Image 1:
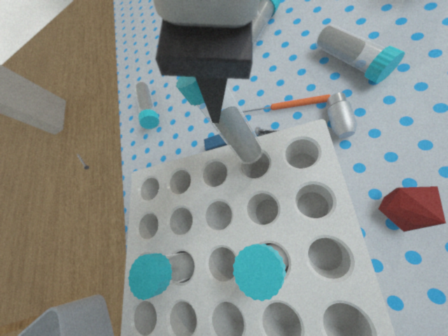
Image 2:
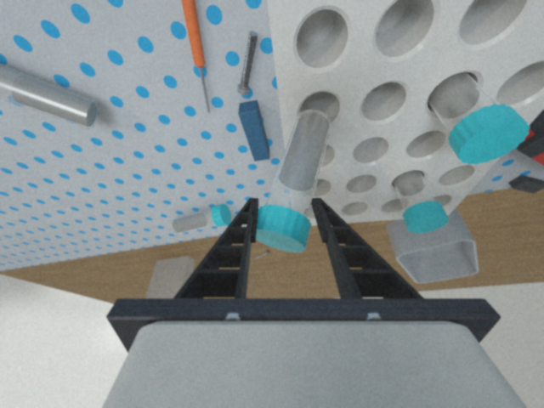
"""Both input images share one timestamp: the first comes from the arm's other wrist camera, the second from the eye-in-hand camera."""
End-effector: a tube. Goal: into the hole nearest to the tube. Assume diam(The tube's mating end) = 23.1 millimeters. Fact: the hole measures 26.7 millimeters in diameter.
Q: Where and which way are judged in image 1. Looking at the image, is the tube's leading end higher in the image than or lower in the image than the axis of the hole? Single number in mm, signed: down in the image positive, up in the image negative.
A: -5.2
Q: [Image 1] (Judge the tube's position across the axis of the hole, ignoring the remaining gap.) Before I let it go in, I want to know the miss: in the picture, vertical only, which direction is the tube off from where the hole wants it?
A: Up
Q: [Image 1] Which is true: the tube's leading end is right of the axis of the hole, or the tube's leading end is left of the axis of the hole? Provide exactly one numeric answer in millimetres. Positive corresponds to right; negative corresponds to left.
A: 0.5
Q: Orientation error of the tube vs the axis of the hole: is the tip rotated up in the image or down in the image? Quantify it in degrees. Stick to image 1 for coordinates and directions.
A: Down, 18 degrees
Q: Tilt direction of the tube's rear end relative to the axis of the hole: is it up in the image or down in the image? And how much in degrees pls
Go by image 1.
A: Up, 18 degrees
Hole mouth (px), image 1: (254, 163)
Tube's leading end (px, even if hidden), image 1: (251, 153)
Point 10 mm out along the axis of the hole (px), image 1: (251, 160)
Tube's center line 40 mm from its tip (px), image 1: (229, 121)
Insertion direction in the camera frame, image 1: [0.38, 0.28, 0.88]
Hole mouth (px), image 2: (319, 112)
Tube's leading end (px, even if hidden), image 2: (313, 123)
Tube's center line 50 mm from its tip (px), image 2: (293, 189)
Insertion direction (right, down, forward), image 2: [0.00, -0.82, 0.57]
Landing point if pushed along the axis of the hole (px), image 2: (312, 112)
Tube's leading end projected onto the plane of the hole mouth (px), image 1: (254, 158)
